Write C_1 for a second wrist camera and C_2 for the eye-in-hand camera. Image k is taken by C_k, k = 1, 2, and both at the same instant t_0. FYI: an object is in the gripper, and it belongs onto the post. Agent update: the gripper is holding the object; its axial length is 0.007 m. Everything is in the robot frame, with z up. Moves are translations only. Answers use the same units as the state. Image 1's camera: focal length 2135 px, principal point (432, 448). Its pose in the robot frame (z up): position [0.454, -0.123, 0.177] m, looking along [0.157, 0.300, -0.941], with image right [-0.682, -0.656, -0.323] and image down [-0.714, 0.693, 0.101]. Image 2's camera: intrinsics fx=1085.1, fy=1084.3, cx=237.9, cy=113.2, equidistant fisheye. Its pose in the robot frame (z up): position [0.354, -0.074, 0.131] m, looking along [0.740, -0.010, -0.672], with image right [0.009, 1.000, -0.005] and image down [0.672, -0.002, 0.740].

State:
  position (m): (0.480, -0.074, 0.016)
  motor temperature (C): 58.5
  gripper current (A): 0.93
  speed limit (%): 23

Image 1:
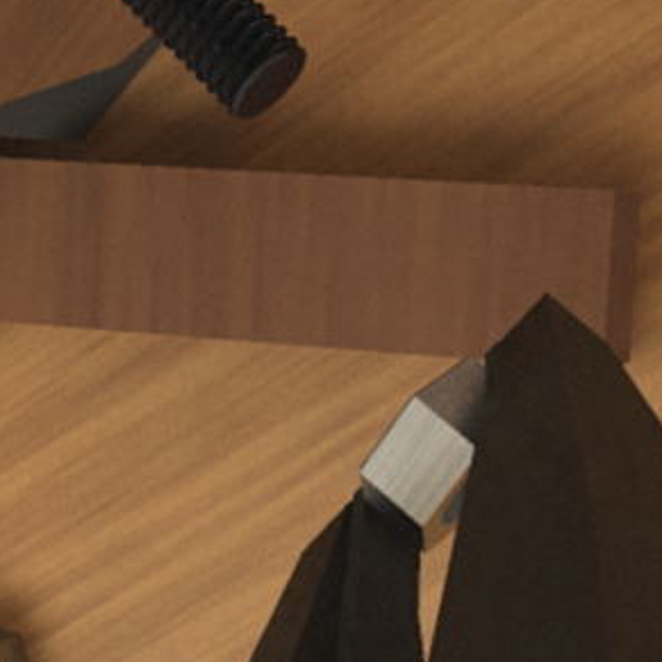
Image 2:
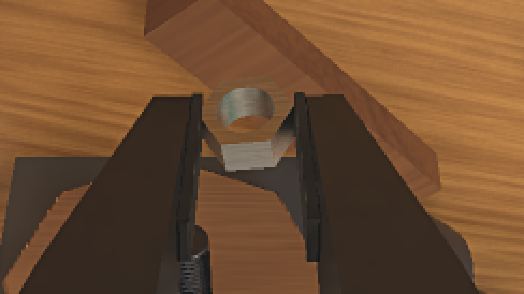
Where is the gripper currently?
(0.480, -0.074, 0.016)
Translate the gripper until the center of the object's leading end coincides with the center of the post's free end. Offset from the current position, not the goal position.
(0.027, -0.011, 0.001)
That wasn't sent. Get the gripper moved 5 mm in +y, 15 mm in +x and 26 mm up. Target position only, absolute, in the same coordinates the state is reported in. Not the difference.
(0.495, -0.069, 0.042)
